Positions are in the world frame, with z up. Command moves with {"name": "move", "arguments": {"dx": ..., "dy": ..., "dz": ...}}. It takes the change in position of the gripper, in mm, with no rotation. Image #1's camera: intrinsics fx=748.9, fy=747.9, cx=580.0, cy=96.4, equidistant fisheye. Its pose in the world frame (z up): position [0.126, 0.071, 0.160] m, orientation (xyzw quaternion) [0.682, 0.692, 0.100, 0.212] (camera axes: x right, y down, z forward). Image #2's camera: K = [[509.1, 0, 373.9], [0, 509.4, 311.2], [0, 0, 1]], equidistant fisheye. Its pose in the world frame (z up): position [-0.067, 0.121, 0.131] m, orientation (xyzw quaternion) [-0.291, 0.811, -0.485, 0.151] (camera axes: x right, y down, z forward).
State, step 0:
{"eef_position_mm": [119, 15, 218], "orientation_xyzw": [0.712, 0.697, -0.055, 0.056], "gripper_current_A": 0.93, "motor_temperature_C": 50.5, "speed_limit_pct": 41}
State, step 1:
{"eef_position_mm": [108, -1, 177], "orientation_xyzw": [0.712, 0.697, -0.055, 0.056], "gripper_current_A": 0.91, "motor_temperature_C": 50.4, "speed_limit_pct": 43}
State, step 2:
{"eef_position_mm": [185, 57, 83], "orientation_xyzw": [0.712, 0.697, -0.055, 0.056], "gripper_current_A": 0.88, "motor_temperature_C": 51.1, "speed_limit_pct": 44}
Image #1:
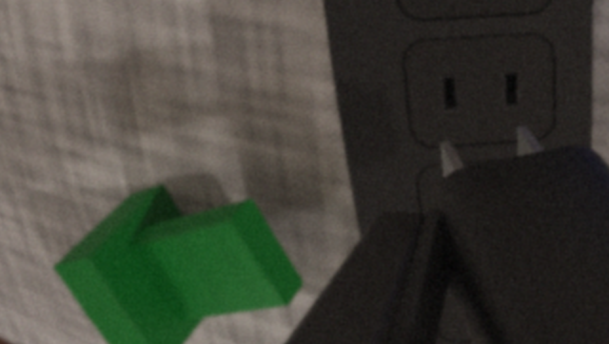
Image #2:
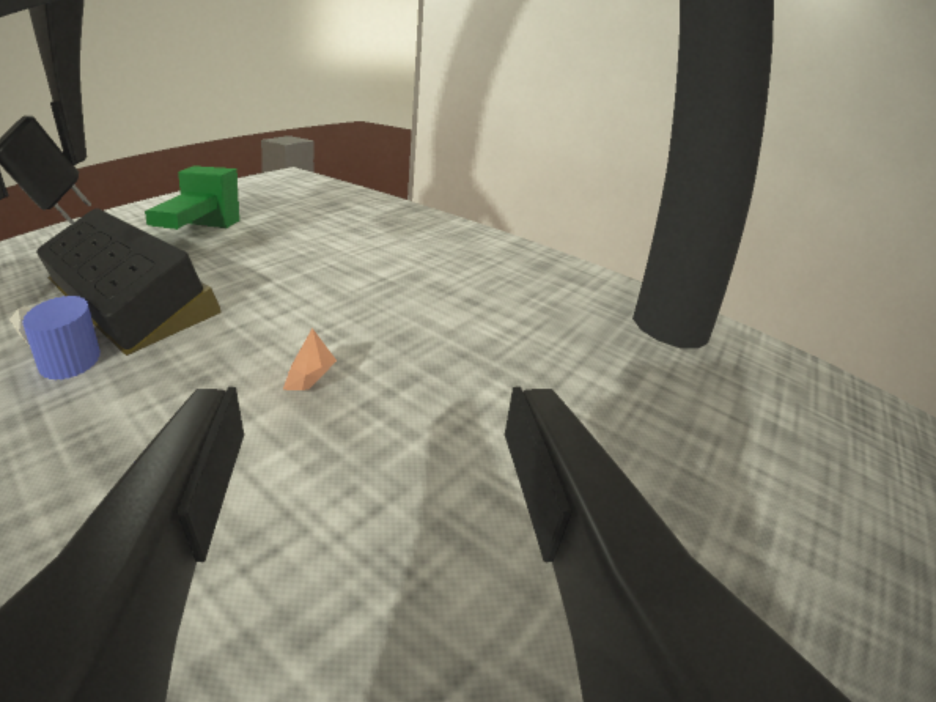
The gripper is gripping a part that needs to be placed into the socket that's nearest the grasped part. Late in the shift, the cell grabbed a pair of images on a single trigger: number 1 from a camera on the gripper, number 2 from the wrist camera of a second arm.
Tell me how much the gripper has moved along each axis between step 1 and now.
[77, 58, -94]
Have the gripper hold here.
{"name": "move", "arguments": {"dx": 0, "dy": 0, "dz": 0}}
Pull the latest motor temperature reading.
51.1 C
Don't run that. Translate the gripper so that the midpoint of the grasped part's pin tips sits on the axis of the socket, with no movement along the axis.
{"name": "move", "arguments": {"dx": 5, "dy": 0, "dz": 0}}
